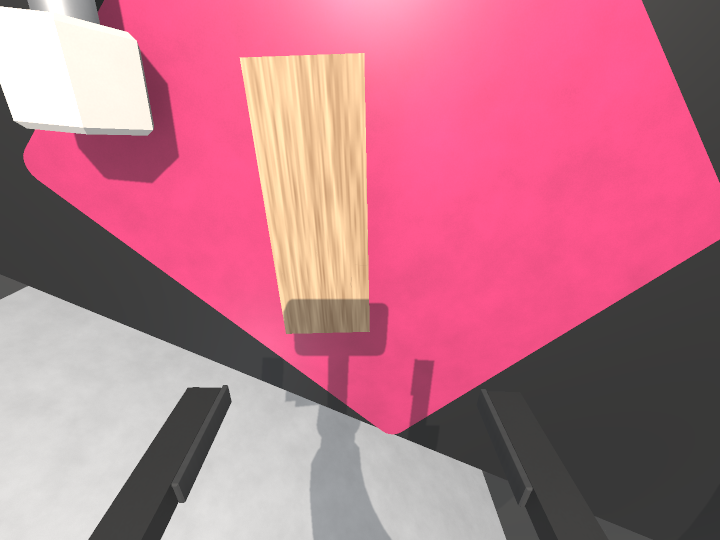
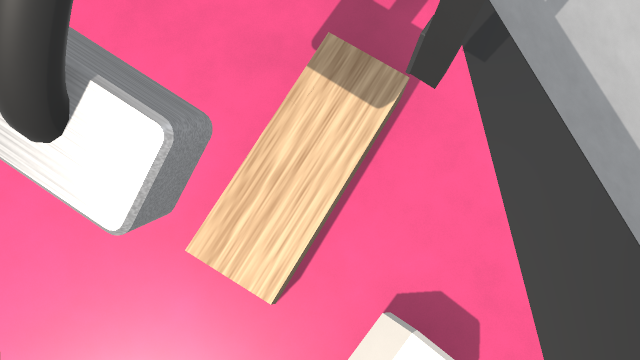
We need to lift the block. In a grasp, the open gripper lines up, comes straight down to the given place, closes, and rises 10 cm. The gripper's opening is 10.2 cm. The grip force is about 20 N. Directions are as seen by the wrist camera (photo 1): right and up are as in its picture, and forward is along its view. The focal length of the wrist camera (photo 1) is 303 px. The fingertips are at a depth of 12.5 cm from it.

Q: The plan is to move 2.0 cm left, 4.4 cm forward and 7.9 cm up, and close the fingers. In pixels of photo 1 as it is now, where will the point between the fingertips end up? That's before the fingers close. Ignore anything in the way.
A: (319, 220)

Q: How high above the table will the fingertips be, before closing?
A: 3.9 cm

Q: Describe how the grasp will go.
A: The fingers miss it, and close on air.
